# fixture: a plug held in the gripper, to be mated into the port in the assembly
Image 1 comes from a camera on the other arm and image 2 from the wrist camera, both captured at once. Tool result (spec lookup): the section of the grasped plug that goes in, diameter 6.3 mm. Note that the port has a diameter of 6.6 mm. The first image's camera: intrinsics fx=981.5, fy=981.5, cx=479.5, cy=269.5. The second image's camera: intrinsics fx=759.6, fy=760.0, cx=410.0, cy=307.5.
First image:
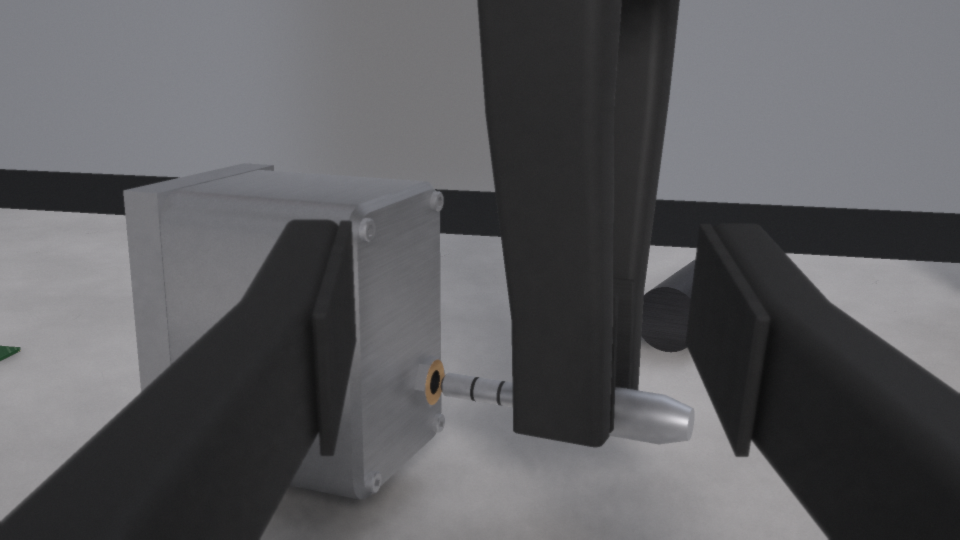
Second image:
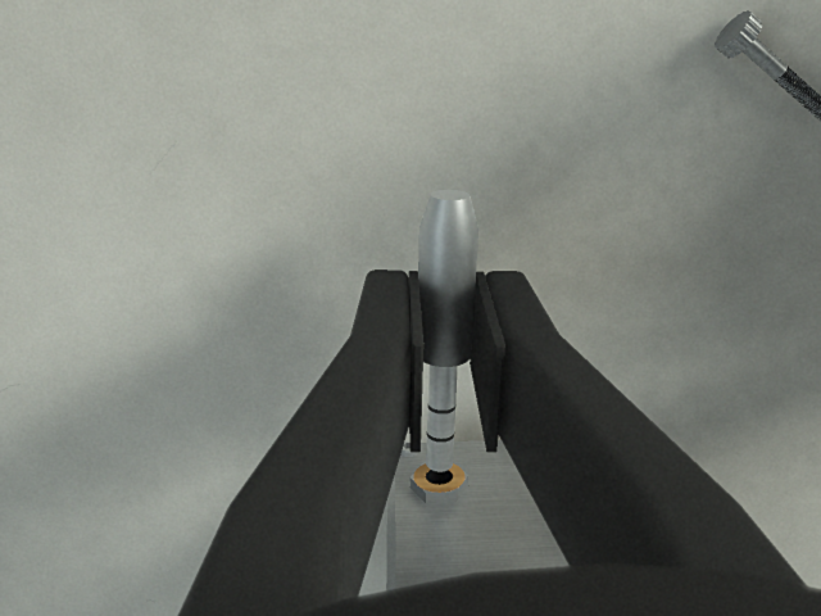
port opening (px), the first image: (434, 382)
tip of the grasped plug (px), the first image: (444, 383)
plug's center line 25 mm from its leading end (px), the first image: (531, 398)
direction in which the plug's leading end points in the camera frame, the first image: [-0.91, -0.10, 0.40]
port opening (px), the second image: (439, 476)
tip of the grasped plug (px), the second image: (439, 466)
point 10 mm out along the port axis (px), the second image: (438, 440)
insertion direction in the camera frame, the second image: [0.03, 0.91, 0.41]
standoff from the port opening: 2.8 mm
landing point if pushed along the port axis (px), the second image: (439, 476)
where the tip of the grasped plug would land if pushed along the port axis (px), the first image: (434, 382)
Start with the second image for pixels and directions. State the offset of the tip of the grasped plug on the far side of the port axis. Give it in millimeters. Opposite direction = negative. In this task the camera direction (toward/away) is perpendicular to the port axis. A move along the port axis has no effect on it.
0.1
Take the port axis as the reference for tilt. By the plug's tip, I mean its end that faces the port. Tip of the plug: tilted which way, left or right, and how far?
2.6° to the left
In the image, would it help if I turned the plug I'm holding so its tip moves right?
Yes
